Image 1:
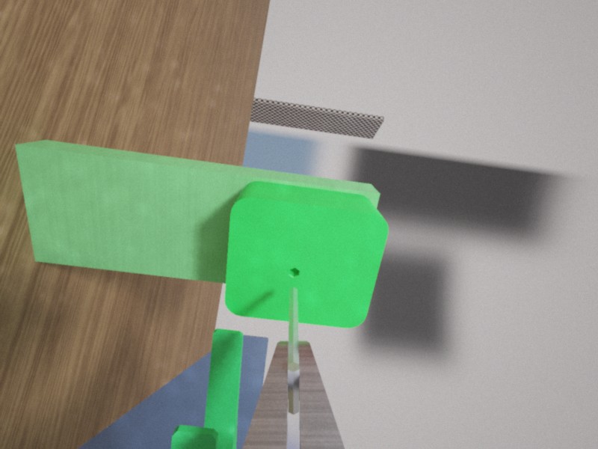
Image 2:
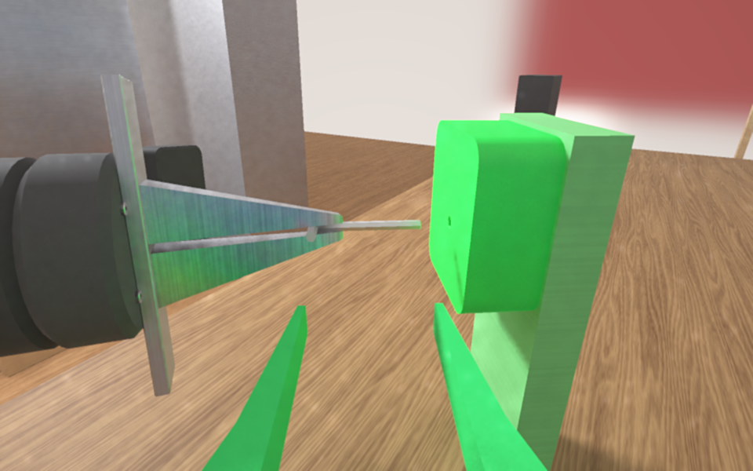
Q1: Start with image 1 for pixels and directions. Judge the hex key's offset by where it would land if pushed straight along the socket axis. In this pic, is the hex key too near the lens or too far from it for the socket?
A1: Too far
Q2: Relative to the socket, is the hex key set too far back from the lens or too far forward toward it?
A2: Too far back from the lens, 1.7 mm.
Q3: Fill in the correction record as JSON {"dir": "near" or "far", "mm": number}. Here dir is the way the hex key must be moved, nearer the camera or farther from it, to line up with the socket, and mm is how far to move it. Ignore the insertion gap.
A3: {"dir": "near", "mm": 1.7}
